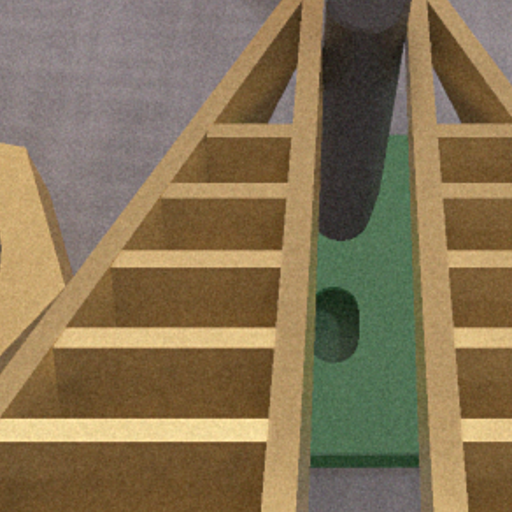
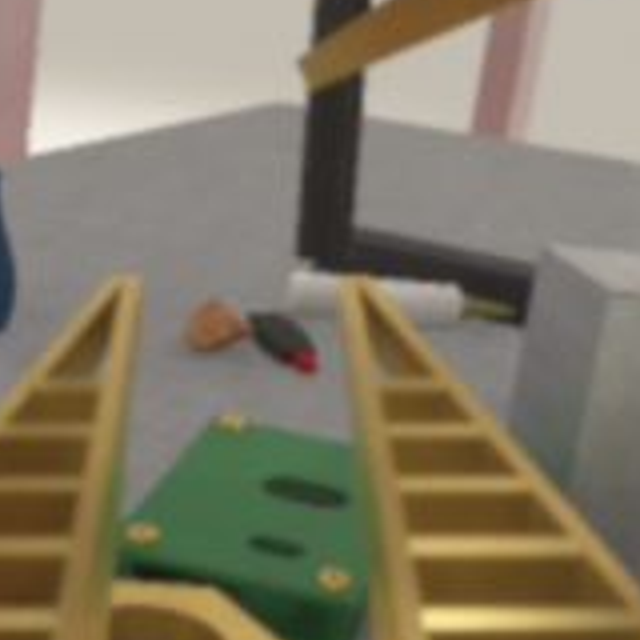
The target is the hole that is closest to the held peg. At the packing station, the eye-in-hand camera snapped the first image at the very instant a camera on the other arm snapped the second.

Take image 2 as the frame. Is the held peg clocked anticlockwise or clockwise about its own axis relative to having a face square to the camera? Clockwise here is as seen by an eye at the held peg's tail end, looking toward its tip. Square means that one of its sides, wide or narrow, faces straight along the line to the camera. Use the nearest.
Clockwise
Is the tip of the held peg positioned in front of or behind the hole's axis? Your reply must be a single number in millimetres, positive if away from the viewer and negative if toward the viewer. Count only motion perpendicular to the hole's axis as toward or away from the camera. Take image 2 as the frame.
2.3
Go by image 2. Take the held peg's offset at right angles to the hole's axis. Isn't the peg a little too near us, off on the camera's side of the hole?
No
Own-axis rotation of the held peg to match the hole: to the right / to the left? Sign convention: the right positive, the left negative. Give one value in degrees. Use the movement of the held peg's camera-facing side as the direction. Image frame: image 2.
19
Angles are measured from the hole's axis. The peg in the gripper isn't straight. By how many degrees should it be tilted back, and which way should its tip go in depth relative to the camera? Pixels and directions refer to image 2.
4°, tip away from the camera
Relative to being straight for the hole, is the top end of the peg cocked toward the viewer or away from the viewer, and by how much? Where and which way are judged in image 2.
Away from the viewer, 4°
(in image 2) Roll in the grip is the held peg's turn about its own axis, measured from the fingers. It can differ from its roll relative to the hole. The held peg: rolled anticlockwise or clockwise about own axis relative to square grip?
Clockwise
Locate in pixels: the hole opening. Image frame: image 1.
[333, 324]
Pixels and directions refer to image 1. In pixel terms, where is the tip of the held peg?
[345, 199]
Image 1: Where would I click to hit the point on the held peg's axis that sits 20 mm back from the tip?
[355, 121]
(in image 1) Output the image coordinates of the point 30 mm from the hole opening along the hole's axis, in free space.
[329, 265]
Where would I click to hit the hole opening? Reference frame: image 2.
[276, 546]
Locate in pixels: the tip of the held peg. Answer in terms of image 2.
[322, 259]
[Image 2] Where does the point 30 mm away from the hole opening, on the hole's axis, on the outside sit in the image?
[299, 399]
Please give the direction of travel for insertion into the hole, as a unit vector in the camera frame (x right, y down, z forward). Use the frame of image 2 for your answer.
[-0.13, 0.95, 0.27]
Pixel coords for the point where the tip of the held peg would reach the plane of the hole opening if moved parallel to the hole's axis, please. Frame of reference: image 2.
[279, 541]
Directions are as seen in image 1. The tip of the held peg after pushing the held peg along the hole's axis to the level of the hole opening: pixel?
[349, 324]
